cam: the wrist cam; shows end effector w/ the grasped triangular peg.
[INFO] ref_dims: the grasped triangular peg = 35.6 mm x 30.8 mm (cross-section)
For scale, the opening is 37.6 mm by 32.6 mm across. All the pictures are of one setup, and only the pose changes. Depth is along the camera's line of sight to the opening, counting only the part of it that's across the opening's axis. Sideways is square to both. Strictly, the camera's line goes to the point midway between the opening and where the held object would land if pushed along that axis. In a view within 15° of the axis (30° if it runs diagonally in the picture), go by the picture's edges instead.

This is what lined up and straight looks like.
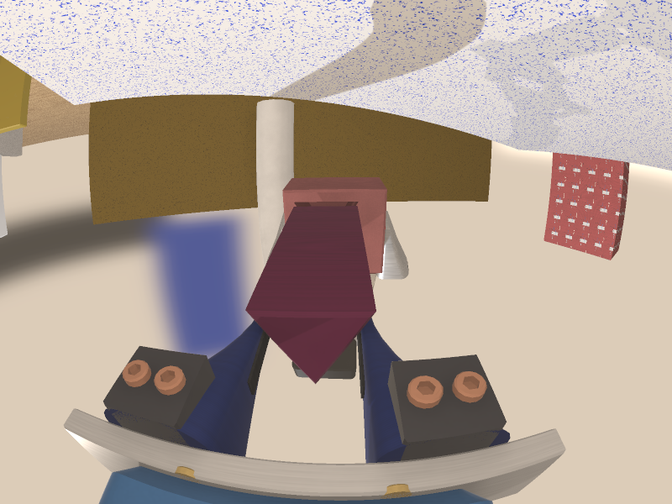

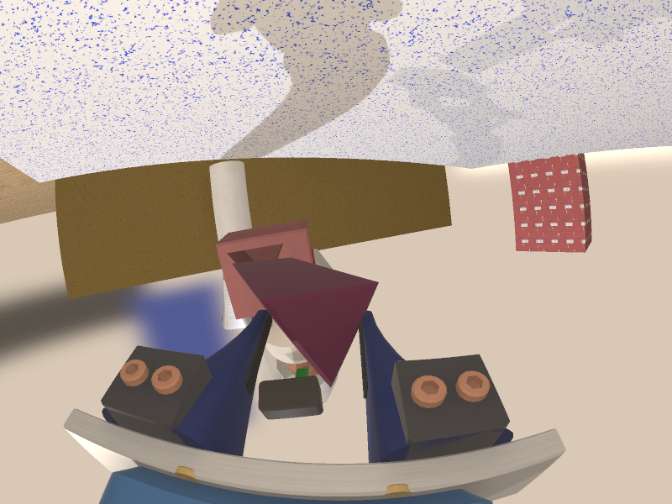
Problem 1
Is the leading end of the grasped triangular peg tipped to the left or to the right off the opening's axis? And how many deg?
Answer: Left, 12 deg

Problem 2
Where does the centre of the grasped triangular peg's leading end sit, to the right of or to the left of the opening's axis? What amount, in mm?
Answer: Right, 6.1 mm
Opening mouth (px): (257, 264)

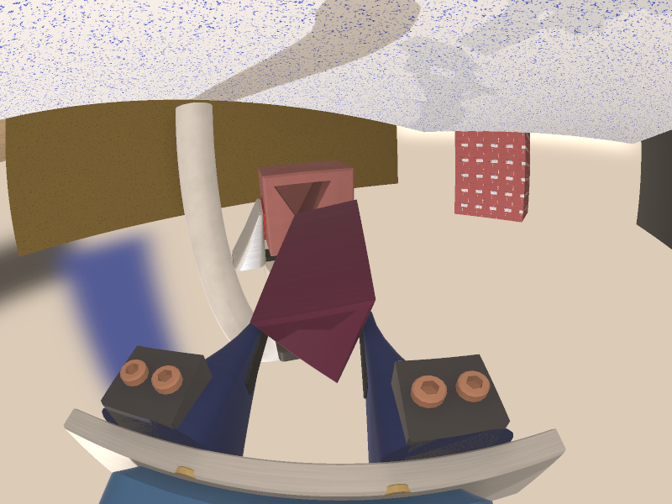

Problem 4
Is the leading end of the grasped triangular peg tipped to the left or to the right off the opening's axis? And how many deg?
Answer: Right, 20 deg

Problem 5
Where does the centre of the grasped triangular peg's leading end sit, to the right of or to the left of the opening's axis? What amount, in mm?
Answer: Right, 8.3 mm

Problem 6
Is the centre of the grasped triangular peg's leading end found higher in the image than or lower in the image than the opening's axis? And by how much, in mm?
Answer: Lower, 6.7 mm
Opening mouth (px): (303, 199)

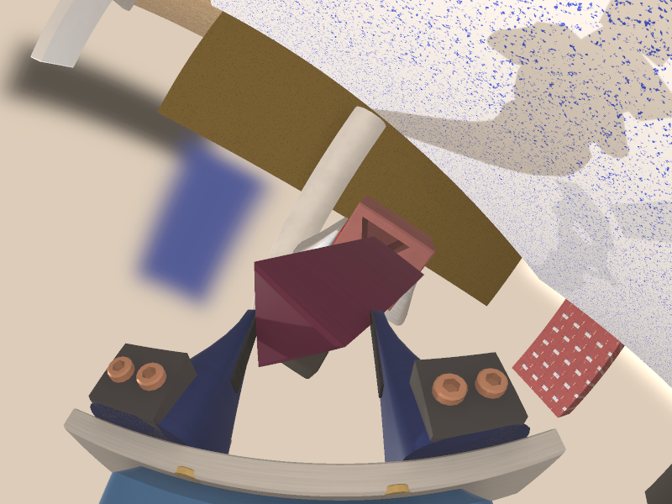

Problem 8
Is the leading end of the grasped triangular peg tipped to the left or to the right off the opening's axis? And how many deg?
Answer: Right, 17 deg

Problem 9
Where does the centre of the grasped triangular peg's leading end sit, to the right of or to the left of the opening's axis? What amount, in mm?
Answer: Right, 10.8 mm

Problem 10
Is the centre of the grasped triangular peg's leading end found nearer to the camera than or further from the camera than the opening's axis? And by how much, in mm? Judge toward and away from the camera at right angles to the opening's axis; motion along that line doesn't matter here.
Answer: Further, 2.0 mm
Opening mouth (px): (377, 244)

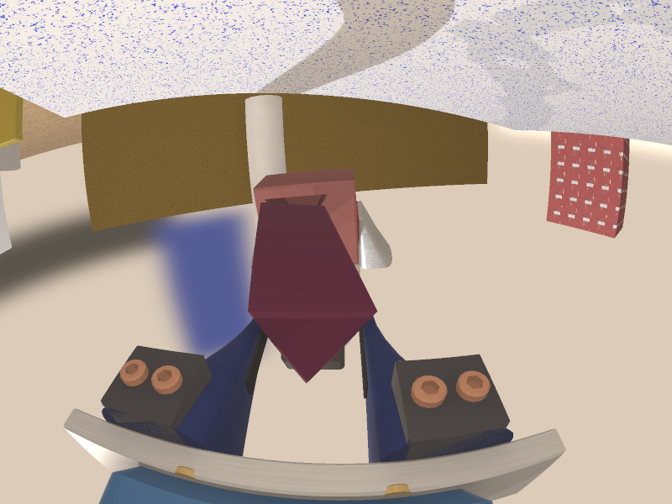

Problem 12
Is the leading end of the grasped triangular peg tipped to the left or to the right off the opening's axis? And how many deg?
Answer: Left, 10 deg

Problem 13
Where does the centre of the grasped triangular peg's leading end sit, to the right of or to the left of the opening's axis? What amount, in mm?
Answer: Left, 2.1 mm

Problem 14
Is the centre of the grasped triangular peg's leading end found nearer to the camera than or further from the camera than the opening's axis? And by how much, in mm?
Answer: Further, 1.1 mm
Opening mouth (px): (297, 213)

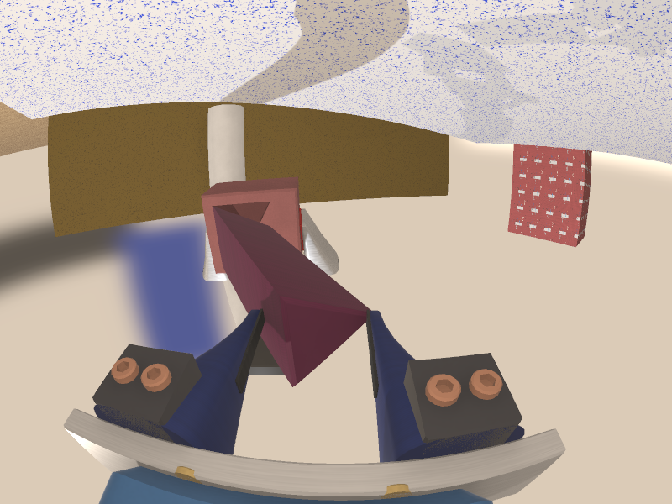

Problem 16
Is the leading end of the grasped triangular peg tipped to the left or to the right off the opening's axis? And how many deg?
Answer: Left, 21 deg

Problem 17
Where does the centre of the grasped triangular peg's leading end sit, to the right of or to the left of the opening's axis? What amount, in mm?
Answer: Left, 0.2 mm

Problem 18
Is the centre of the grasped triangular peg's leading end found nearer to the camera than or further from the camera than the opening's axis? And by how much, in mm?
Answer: Nearer, 0.3 mm
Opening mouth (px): (242, 220)

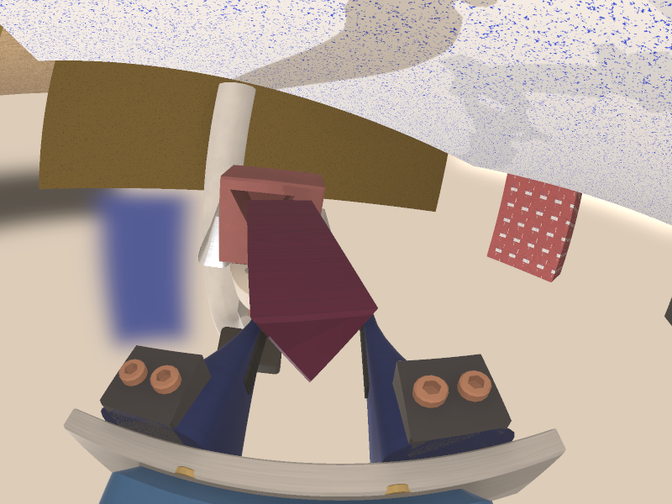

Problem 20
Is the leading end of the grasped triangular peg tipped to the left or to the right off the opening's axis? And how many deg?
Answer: Left, 10 deg

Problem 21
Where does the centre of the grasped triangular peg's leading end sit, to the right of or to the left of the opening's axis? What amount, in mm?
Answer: Right, 10.9 mm
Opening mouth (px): (260, 210)
